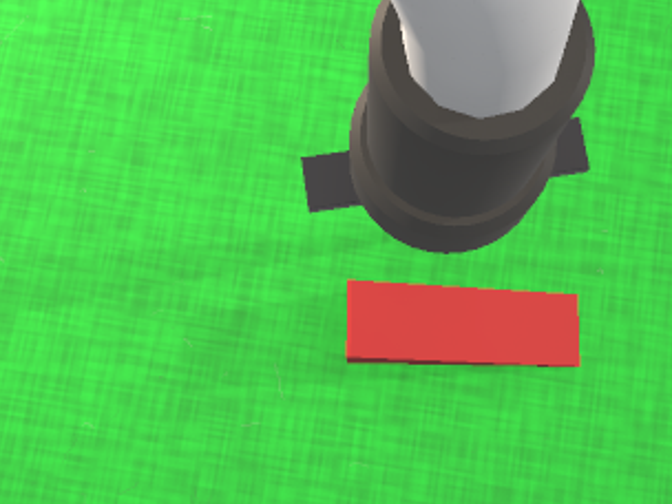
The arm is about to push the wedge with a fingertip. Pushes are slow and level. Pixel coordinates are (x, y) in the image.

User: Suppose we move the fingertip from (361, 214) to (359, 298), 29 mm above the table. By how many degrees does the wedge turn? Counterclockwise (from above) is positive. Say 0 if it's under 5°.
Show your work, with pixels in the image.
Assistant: In the image, it goes mostly down.
The center of mass is at (432, 325). Projected to the push's height, it's at (435, 321).
The push's line passes left of the center of mass.
Pushing down, left of the center of mass, turns it counterclockwise.
Answer: 10
